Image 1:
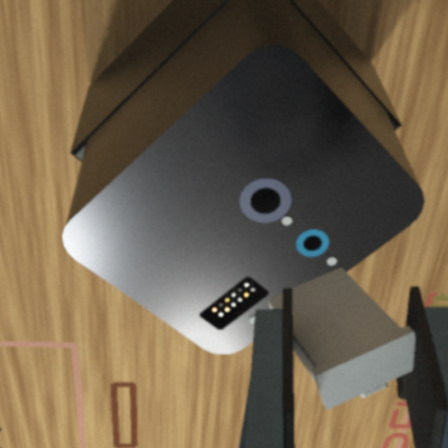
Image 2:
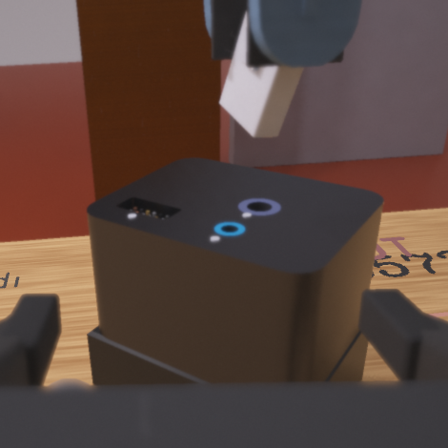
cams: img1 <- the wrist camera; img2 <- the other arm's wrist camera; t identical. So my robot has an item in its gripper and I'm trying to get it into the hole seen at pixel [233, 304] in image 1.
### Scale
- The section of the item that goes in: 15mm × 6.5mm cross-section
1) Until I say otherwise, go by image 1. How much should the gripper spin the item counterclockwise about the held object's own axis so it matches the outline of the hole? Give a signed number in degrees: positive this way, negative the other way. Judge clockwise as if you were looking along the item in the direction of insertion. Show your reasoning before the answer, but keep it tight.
Across its leading end, its midline runs from [271, 312] to [345, 280]
Matched to the hole, that would run from [281, 326] to [337, 266]
So it's rolled about 28° clockwise
=> 28
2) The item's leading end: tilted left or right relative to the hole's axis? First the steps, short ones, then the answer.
Leading end at [308, 296]
20 mm back along its center line: [353, 350]
If it were straight, that would be at [323, 374]
The difference has a component of 32.0 px right
At about 6.22 px/mm, that's 32.0 / 6.22 = 5.1 mm
Its tail end leans asin(5.1 / 20) = 15° that way, so its leading end points left
=> Left
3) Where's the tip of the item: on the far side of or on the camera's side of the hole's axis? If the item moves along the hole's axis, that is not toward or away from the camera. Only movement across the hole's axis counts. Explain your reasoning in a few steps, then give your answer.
Image 1: leading end at [308, 296], hole at [233, 304]
Image 2: leading end at [247, 120], hole at [148, 207]
Let g be the gap along the axis, d the offset away from image 1's camera, and s the offset to the right in image 1
s ≈ 15.1 mm
In image 1 it looks -0.5 mm out along the axis: 0.64 g + 0.77 d - 0.06 s = -0.5
In image 2 it looks 17.8 mm out along the axis: 0.92 g - 0.1 d - 0.39 s = 17.8
Solving: g = 23.7 mm, d = -19.1 mm
=> Camera's side
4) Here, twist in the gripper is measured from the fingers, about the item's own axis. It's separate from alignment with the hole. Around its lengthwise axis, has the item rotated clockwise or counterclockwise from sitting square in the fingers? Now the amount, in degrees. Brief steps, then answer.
Across its leading end, its midline runs from [271, 312] to [345, 280]
Square in the fingers, that would run from [269, 303] to [346, 290]
So it's rolled about 15° counterclockwise
=> 15° counterclockwise
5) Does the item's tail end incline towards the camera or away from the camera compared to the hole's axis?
Towards
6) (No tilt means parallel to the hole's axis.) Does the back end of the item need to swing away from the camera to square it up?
Yes
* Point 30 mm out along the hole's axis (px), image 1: [239, 403]
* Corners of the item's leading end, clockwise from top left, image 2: [218, 103], [242, 103], [278, 137], [253, 138]
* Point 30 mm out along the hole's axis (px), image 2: [142, 84]
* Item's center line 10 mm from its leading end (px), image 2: [262, 75]
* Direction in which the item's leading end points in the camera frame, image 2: [-0.21, 0.75, 0.63]
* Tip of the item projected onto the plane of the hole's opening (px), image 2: [243, 220]
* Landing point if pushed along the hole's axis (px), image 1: [295, 225]
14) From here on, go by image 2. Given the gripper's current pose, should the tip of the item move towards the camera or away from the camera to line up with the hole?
Away
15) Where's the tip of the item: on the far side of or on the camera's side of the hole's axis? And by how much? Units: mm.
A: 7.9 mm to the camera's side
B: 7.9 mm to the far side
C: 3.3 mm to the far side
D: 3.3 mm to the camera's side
A
